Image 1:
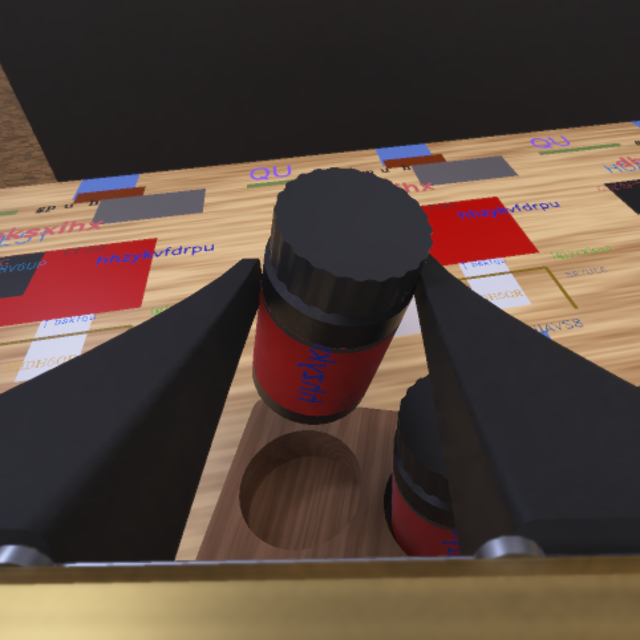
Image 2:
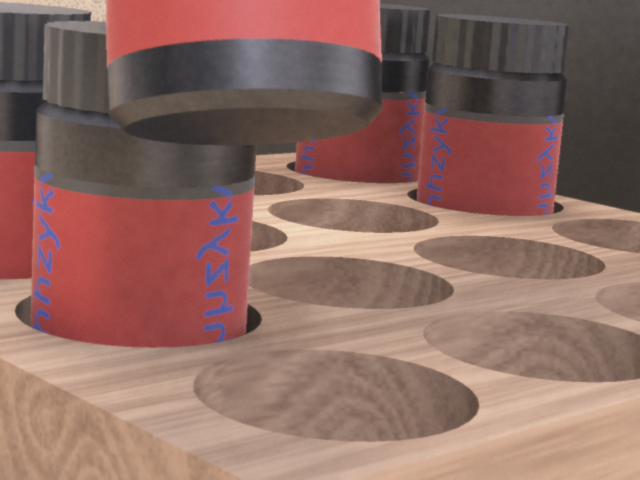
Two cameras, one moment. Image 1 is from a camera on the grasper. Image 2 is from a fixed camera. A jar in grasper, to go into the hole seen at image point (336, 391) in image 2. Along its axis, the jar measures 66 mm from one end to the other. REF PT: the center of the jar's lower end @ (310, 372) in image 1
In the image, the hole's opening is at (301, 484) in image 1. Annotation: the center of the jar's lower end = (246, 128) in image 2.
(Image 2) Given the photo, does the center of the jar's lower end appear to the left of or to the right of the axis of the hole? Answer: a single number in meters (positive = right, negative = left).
-0.015

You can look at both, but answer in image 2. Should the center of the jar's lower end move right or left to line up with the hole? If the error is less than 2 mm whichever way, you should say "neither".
right

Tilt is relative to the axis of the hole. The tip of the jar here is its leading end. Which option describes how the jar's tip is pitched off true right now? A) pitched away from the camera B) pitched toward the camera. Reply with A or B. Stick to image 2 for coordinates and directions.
B

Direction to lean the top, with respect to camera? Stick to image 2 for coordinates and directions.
Toward the camera.

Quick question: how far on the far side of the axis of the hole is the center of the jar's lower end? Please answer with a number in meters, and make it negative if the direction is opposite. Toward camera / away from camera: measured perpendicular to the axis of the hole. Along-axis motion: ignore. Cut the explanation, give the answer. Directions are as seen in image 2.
-0.009

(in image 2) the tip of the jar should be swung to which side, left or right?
left

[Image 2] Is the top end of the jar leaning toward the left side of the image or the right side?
Left side
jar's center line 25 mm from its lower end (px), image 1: (324, 327)
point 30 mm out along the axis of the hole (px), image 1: (290, 435)
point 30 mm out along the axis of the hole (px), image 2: (351, 189)
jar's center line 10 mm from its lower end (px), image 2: (244, 54)
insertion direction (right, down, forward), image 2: [-0.07, 0.98, 0.21]
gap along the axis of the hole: 0.039 m
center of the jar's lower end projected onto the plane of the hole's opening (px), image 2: (230, 405)
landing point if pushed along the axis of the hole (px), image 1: (321, 440)

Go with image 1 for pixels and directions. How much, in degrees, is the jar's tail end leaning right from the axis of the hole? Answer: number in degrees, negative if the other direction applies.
12

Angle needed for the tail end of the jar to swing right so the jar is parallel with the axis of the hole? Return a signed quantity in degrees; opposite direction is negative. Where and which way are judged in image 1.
-12
